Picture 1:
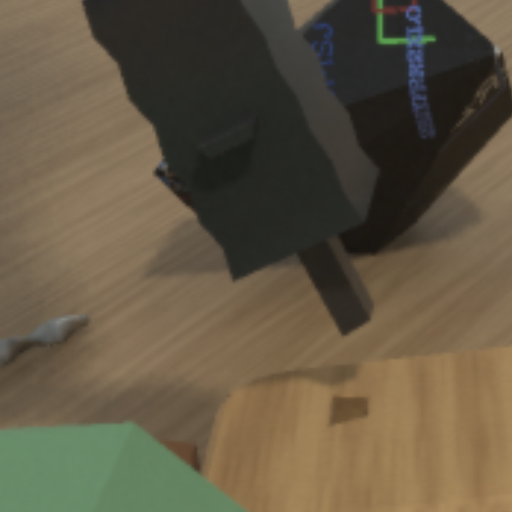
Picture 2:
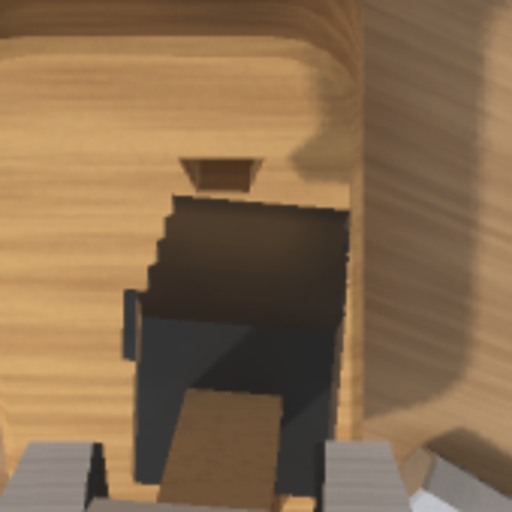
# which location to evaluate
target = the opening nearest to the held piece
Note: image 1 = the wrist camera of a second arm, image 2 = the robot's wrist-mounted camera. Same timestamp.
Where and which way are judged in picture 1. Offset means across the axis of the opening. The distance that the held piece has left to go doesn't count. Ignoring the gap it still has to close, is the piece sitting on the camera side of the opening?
No
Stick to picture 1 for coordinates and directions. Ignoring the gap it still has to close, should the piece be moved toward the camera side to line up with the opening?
Yes
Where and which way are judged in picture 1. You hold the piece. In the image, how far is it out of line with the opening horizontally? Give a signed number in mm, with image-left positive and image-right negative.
-2.3 mm
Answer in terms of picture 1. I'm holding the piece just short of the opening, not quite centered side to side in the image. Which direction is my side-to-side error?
Rightward.
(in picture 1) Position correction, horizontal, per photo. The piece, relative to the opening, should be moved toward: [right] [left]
Left
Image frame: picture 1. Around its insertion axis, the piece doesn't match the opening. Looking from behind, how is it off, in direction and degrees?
Clockwise by 5°
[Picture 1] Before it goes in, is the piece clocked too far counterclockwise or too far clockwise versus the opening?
clockwise
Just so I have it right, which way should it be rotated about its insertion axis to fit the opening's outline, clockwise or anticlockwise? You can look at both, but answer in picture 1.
Anticlockwise
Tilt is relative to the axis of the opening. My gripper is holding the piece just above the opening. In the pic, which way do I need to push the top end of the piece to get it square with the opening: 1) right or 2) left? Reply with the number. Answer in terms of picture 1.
1
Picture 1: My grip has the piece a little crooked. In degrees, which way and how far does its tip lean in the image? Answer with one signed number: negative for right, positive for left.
-20°
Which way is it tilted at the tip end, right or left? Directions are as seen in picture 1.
right
